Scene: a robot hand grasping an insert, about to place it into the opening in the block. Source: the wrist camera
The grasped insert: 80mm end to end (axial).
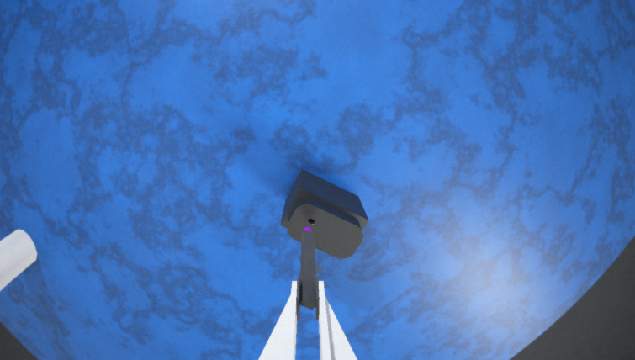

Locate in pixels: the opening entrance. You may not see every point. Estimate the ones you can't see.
x=311, y=221
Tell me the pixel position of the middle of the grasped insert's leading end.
x=307, y=229
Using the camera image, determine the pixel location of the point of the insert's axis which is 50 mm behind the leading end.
x=307, y=269
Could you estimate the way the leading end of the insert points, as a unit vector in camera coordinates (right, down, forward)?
[0.00, -0.35, 0.94]
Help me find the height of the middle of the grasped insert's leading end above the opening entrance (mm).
11.2 mm
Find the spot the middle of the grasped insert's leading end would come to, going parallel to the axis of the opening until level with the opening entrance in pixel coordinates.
x=307, y=222
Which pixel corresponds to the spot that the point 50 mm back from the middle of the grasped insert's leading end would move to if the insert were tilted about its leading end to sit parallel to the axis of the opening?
x=307, y=269
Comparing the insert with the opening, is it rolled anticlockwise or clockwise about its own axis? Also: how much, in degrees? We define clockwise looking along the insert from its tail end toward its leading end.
Can't tell exactly from this view: probably between 32° clockwise and 7° anticlockwise. I'd look again from closer, or from another side.
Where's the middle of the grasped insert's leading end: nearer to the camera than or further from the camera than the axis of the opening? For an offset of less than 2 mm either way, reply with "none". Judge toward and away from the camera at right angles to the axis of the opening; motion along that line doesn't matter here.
none
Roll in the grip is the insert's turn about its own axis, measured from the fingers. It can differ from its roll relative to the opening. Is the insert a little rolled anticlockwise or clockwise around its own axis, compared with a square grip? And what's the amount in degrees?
Can't tell exactly from this view: probably between 49° clockwise and 9° clockwise. I'd look again from closer, or from another side.
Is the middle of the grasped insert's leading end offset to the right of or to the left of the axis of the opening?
left
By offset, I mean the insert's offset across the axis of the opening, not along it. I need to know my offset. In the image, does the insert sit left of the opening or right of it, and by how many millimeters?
Left of it, 2.5 mm
